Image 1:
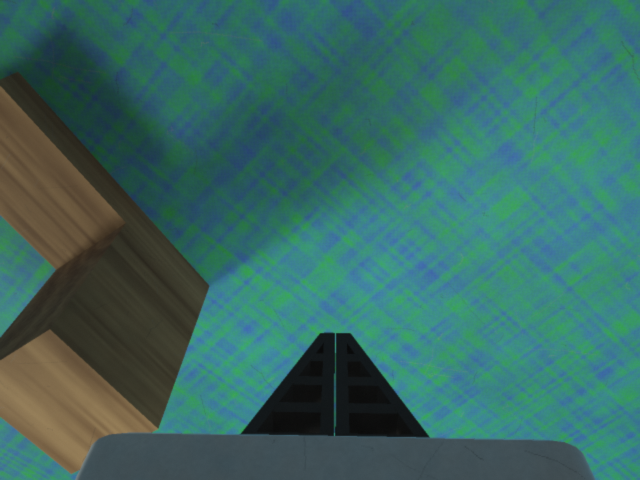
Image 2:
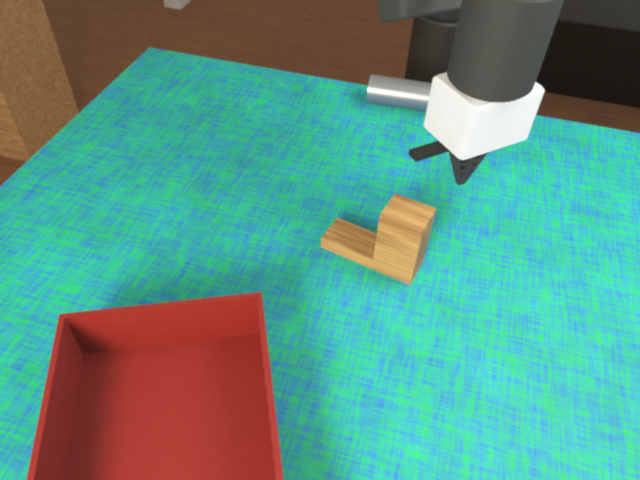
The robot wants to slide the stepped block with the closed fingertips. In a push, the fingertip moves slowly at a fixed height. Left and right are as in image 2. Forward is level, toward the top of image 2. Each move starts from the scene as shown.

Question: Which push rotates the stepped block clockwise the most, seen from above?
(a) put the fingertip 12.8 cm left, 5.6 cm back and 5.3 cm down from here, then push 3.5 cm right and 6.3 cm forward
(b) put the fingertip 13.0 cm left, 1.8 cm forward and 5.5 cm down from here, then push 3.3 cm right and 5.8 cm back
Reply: (a)
